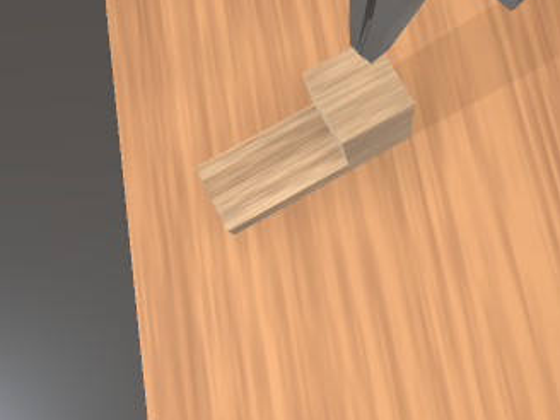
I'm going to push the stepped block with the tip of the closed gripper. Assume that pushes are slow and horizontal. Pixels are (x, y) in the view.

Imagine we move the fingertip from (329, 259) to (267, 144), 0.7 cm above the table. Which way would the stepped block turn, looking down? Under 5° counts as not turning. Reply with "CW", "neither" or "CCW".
CW
